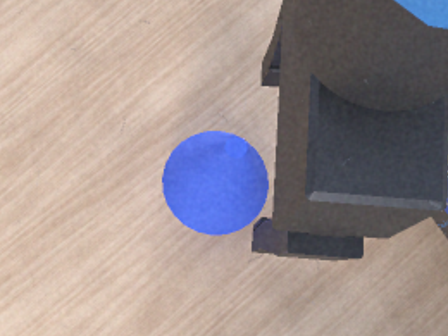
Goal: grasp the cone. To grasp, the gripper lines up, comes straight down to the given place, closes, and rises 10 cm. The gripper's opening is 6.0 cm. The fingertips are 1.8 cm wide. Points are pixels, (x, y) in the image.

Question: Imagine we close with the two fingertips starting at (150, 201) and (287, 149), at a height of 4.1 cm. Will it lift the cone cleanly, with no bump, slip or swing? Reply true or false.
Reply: true
